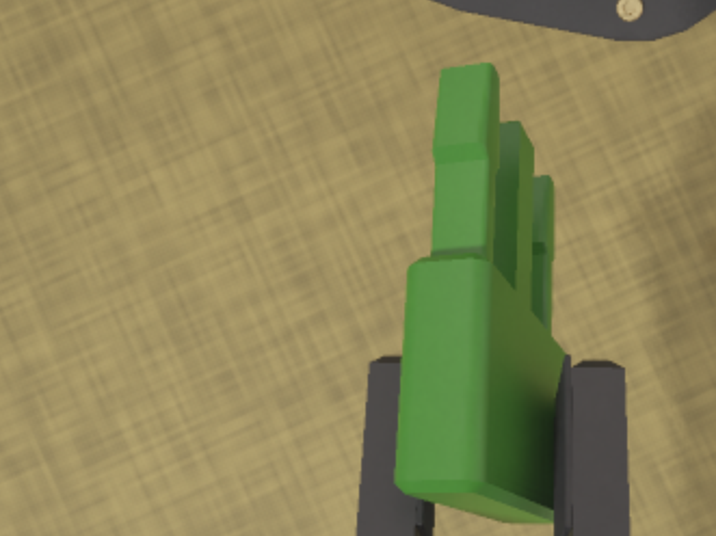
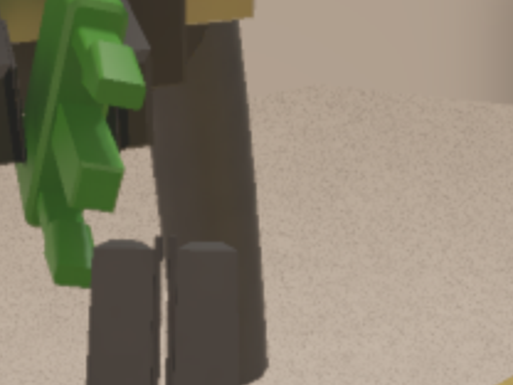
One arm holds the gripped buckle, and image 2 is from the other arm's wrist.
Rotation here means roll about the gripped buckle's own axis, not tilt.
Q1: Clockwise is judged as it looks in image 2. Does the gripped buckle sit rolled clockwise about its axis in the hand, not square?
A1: yes
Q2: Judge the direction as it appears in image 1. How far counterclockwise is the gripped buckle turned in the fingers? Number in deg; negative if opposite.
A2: +17
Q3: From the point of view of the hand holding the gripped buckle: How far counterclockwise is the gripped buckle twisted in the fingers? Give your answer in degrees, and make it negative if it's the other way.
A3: +17
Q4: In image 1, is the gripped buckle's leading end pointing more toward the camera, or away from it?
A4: away
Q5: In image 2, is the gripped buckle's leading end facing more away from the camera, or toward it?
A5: toward
